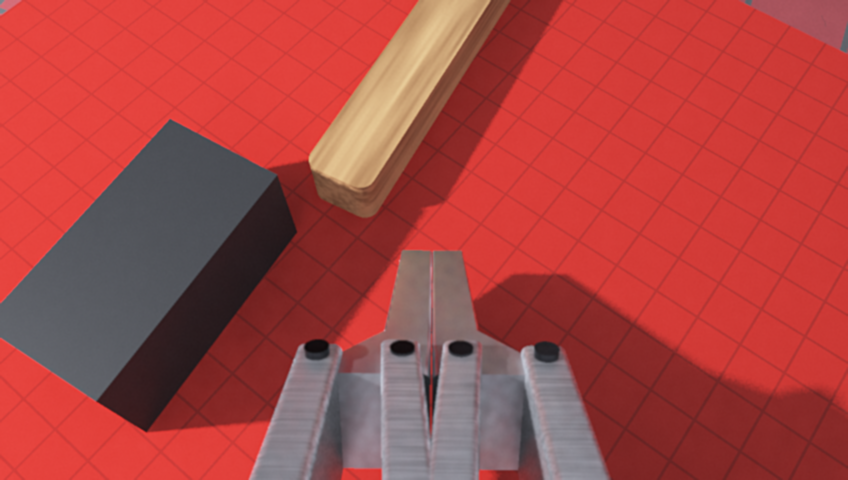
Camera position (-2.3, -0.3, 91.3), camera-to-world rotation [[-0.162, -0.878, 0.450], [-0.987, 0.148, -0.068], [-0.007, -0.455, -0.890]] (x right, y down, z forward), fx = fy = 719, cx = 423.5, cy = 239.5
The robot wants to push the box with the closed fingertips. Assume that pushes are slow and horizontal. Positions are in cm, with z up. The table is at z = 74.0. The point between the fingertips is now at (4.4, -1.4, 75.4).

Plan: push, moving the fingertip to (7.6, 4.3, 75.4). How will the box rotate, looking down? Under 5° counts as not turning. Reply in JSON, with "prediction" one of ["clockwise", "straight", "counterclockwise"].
{"prediction": "counterclockwise"}

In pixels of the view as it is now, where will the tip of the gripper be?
(187, 209)

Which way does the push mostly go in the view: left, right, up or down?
left

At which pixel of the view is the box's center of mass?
(158, 272)

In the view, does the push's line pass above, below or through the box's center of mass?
Above it

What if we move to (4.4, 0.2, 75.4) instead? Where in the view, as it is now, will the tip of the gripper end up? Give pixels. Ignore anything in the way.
(363, 298)

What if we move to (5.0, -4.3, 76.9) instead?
(552, 222)

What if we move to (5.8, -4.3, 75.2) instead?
(534, 224)

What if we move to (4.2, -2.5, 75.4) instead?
(477, 288)

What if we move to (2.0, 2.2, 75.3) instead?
(287, 415)
